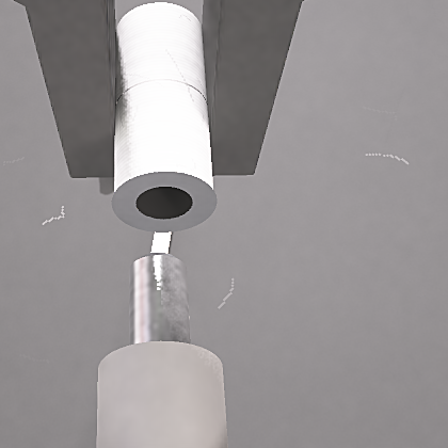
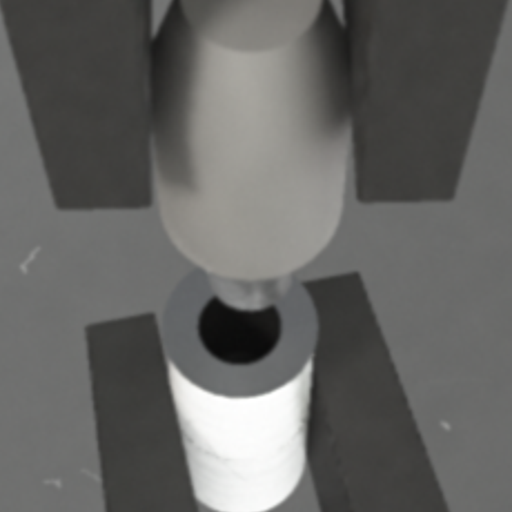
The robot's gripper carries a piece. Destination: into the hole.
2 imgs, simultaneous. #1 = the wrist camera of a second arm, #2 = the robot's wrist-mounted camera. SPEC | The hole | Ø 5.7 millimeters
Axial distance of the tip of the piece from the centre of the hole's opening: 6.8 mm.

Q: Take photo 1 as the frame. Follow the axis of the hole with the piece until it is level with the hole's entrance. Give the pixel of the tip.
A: (156, 205)

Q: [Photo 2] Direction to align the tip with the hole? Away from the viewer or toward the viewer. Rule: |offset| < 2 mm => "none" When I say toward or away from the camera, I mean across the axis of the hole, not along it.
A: none

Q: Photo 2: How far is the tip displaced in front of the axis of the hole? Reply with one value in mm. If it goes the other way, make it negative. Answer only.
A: -0.5

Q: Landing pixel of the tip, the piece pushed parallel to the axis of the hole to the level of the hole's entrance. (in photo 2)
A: (250, 319)

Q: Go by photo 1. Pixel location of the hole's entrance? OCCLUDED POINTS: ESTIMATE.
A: (164, 202)

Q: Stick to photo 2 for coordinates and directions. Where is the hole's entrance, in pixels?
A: (239, 326)

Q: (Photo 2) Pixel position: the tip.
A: (250, 276)

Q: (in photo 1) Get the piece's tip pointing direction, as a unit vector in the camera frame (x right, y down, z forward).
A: [-0.01, -0.77, 0.64]

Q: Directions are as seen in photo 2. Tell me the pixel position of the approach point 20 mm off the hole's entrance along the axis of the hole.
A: (238, 186)

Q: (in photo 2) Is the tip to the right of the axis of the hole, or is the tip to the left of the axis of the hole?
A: right

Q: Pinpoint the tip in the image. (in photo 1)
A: (157, 263)

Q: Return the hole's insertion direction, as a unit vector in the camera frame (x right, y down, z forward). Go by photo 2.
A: [0.03, 0.50, 0.86]

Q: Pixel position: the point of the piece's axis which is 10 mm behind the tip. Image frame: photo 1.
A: (160, 359)

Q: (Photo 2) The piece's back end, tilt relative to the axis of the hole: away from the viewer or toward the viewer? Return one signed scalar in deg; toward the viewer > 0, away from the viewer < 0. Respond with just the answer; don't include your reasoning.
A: 0
